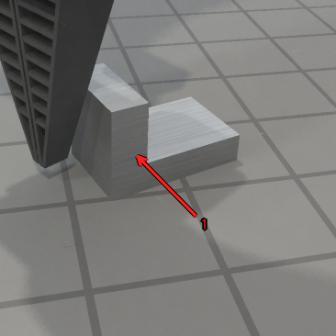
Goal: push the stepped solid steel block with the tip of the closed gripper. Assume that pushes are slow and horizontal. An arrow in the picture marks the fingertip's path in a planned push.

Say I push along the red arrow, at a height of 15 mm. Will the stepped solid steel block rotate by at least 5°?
Yes.
